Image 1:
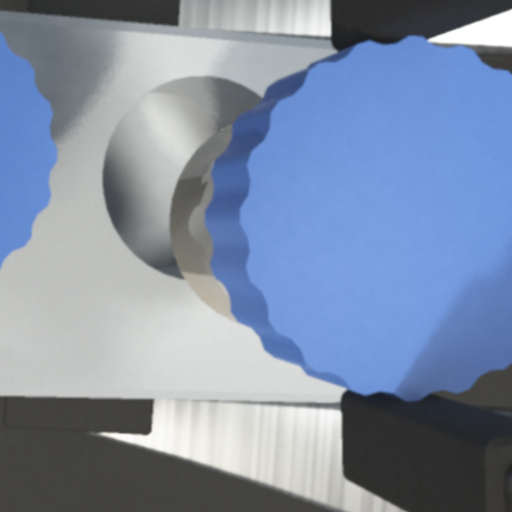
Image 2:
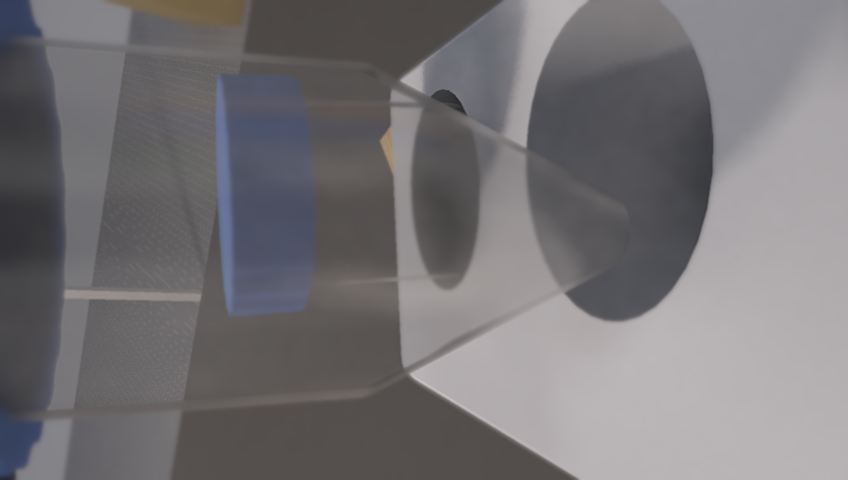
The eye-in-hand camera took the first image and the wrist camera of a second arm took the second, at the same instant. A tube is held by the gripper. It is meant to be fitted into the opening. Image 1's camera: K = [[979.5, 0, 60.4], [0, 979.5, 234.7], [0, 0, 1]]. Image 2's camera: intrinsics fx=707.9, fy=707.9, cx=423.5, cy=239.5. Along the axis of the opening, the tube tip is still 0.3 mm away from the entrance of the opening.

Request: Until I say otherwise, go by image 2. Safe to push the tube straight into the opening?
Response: No. Tilt the tube's rear end 2° down in the image, pivoting on its leading end. Shift the tube 6.3 mm up in the image and 1.7 mm away from the camera. Then guide it straight in.
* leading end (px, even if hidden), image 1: (210, 224)
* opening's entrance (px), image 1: (202, 178)
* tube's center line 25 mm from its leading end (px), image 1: (279, 222)
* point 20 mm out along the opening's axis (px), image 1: (254, 176)
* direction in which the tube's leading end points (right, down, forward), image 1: [-0.17, 0.00, 0.99]
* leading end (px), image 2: (608, 230)
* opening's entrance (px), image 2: (599, 159)
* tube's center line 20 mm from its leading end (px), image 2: (388, 230)
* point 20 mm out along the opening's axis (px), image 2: (384, 162)
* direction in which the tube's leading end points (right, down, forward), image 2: [0.95, 0.00, 0.32]
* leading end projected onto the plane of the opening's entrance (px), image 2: (611, 230)
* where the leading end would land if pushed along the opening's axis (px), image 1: (209, 224)

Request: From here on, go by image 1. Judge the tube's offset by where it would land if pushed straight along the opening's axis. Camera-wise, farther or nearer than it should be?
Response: Farther

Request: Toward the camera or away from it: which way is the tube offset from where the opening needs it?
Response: Away
